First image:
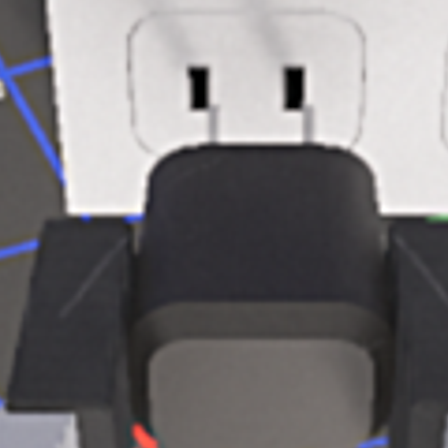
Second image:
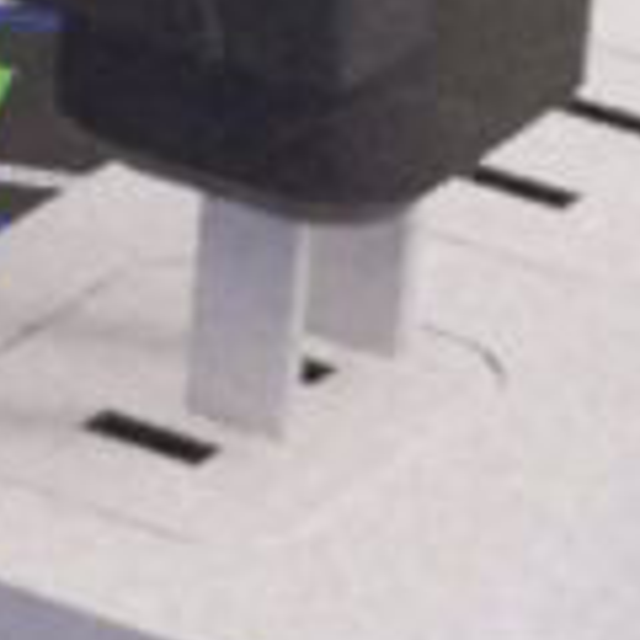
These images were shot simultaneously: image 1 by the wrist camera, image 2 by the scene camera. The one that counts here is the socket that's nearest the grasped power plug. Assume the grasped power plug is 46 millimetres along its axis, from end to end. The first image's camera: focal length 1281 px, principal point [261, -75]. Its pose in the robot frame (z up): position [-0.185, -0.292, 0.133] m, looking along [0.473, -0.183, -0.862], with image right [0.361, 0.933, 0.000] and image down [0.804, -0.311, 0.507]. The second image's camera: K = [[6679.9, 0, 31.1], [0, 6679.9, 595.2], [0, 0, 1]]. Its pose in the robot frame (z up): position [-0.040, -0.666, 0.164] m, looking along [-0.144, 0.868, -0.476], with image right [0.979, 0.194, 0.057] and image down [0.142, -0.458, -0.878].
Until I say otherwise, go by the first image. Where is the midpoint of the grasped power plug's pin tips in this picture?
[261, 120]
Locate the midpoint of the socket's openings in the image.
[246, 88]
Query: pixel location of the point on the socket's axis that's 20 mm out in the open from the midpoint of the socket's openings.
[245, 189]
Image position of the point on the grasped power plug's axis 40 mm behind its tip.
[261, 355]
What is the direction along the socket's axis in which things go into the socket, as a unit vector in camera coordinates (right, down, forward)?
[0.00, -0.51, 0.86]
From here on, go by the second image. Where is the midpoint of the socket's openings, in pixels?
[209, 397]
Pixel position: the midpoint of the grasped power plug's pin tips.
[296, 385]
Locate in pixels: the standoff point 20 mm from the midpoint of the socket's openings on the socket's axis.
[234, 71]
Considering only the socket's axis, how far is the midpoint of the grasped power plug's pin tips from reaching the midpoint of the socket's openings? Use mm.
1.3 mm
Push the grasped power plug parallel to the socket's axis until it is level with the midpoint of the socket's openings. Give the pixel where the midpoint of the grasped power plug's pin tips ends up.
[294, 407]
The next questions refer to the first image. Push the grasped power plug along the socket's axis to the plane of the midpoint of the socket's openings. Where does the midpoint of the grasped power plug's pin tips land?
[261, 114]
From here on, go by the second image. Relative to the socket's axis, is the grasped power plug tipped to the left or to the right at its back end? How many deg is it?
0 deg
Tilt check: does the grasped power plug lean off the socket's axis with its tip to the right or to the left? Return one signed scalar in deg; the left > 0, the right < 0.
0
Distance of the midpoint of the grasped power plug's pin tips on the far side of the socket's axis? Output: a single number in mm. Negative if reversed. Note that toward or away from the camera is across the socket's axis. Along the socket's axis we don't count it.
-0.4
